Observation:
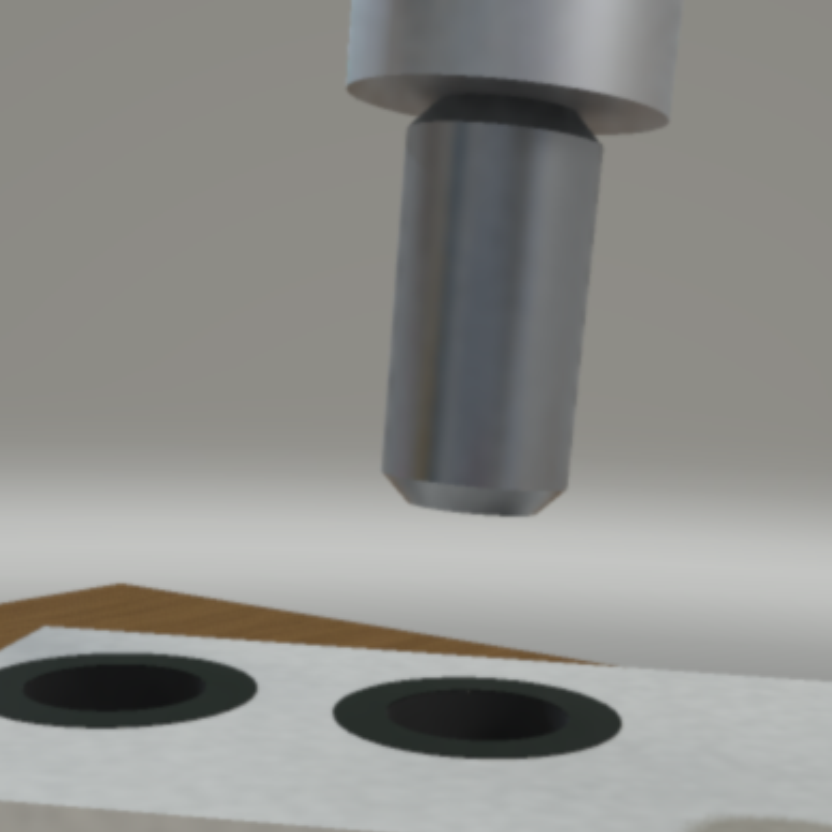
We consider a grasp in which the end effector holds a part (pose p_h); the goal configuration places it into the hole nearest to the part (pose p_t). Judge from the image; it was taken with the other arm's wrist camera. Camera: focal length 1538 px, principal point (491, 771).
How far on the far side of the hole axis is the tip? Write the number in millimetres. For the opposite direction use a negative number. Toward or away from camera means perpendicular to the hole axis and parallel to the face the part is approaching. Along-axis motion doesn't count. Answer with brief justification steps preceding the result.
Tip at (471, 507), hole at (477, 715)
Gap along the axis ≈ 7.1 mm
Pushed straight in, it lands at (463, 739)
Its miss has a component of 24.3 px nearer to the camera
Scale that way ≈ 8.97 px/mm
Offset = 24.3 / 8.97 = 2.7 mm
Final answer: -2.7
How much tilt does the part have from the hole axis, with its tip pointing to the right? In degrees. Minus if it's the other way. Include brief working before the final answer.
Tip at (471, 507)
10 mm back along its center line: (504, 145)
If it were straight, that would be at (485, 142)
The difference has a component of 19.1 px to the right
At about 36.21 px/mm, that's 19.1 / 36.21 = 0.5 mm
Its rear end leans asin(0.5 / 10) = 3° that way, so its tip points to the left
Final answer: -3
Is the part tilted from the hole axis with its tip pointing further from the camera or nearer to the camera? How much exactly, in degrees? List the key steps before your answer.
Tip at (471, 507)
10 mm back along its center line: (504, 145)
If it were straight, that would be at (485, 142)
The difference has a component of 1.5 px further from the camera
At about 2.72 px/mm, that's 1.5 / 2.72 = 0.6 mm
Its rear end leans asin(0.6 / 10) = 3° that way, so its tip points nearer to the camera
Final answer: 3° nearer
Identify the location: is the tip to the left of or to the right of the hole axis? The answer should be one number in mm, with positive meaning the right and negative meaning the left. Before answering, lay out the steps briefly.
Tip at (471, 507), hole at (477, 715)
Gap along the axis ≈ 7.1 mm
Pushed straight in, it lands at (463, 739)
Its miss has a component of 13.4 px to the left
Scale that way ≈ 31.49 px/mm
Offset = 13.4 / 31.49 = 0.4 mm
Final answer: -0.4
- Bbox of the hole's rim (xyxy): [385, 691, 568, 742]
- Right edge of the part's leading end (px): (536, 513)
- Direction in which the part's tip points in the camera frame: [-0.09, 0.96, 0.26]
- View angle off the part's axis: 85°
